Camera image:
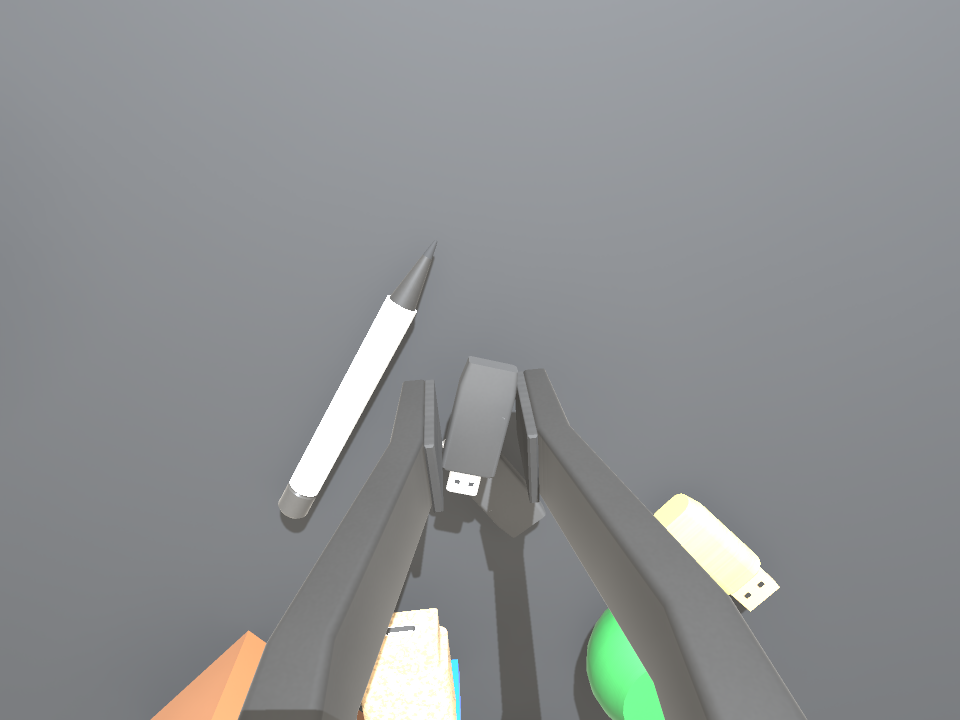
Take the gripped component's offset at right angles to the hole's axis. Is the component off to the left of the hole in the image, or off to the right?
It's off to the right.
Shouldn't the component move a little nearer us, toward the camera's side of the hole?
Yes
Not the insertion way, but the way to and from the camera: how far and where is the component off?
1.9 mm too far from the camera
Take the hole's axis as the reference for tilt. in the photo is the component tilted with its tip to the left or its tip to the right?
left
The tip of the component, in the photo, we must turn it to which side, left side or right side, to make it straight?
right
